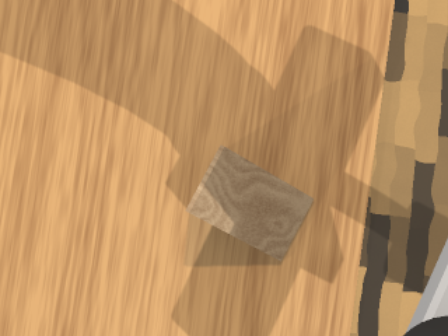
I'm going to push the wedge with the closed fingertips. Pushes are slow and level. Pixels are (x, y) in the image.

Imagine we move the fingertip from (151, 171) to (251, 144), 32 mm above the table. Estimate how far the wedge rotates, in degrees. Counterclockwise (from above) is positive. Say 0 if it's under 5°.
-29
